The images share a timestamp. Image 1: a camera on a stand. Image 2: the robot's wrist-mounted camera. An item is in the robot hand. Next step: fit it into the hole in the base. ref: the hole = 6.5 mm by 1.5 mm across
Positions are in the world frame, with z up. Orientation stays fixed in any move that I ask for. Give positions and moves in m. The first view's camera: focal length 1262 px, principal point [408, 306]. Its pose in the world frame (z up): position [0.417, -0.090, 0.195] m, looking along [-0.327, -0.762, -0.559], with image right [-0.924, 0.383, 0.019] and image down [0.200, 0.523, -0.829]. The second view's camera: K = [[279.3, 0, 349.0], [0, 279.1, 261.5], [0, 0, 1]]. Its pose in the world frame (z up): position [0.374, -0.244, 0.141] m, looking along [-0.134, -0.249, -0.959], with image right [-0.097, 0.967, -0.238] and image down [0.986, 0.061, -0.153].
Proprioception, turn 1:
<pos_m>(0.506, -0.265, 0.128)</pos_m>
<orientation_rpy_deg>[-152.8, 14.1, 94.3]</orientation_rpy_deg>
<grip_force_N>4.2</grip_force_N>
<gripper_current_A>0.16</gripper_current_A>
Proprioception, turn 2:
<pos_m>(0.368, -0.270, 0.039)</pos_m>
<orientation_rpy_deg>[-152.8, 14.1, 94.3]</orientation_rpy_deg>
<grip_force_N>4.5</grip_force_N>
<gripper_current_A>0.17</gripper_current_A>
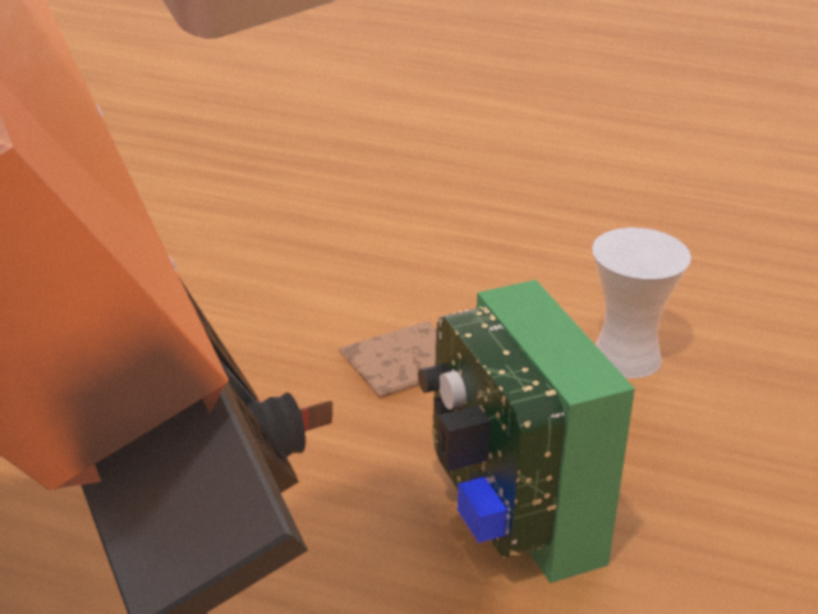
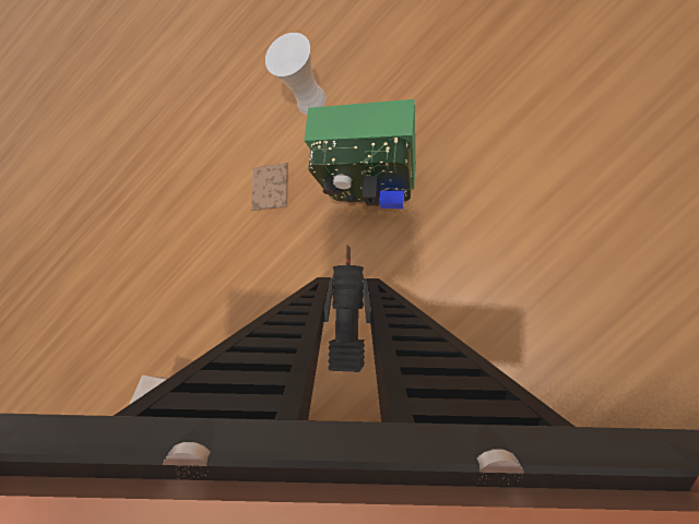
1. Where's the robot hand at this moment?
(0.368, -0.270, 0.039)
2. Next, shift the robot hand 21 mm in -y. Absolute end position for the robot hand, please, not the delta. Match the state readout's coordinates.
(0.368, -0.291, 0.039)
